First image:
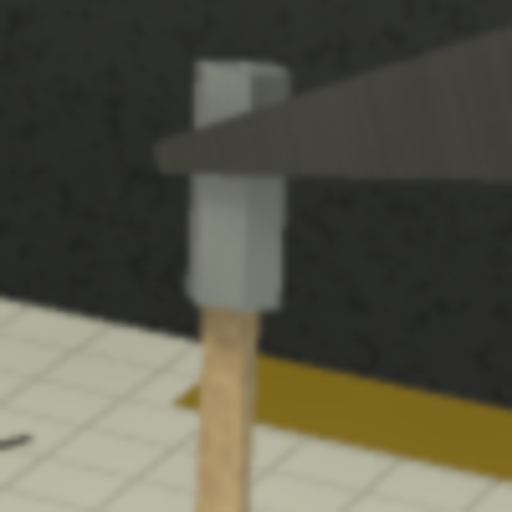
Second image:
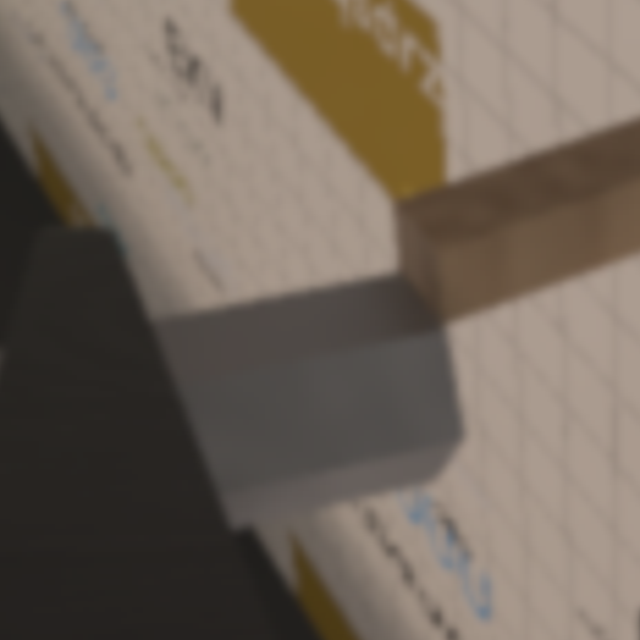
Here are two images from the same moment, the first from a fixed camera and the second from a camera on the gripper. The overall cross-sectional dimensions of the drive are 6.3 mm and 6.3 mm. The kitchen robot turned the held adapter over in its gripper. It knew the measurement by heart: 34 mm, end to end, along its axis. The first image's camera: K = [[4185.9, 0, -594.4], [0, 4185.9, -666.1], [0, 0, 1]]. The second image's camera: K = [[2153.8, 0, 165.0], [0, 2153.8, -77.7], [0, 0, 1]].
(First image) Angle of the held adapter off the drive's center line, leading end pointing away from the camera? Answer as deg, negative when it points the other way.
-8

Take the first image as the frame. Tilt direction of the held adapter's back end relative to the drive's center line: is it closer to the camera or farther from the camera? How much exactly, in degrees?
farther, 8°

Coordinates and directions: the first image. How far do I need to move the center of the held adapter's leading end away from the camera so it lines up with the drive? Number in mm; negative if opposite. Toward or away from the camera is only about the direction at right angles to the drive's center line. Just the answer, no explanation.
+7.1

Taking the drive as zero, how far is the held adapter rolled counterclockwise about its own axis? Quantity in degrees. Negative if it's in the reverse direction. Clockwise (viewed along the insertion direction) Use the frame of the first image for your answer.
-30

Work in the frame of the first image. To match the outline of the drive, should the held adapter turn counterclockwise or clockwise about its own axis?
counterclockwise

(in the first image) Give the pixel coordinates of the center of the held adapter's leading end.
(233, 302)

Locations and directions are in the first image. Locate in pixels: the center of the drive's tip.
(231, 296)

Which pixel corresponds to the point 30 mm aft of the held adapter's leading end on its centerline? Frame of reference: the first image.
(241, 92)

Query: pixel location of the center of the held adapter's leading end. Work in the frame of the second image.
(421, 375)

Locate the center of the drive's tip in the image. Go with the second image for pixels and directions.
(417, 263)

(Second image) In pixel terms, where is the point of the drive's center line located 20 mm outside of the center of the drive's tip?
(131, 366)

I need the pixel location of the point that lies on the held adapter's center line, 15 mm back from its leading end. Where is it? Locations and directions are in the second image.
(203, 421)

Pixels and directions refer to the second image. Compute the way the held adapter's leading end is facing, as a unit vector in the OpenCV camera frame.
[0.95, -0.13, 0.29]

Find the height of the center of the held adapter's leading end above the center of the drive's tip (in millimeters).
1.6 mm

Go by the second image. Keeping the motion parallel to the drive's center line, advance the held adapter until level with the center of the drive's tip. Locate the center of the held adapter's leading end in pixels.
(443, 367)

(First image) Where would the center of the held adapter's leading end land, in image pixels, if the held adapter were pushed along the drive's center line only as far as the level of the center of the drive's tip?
(232, 313)

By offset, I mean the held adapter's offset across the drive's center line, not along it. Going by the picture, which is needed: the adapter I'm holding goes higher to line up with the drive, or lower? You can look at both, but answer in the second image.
higher

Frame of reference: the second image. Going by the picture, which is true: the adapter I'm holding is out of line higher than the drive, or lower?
lower

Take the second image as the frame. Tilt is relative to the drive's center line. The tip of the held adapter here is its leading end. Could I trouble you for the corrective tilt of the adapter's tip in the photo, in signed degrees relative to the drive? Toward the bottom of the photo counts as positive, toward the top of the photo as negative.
-8°
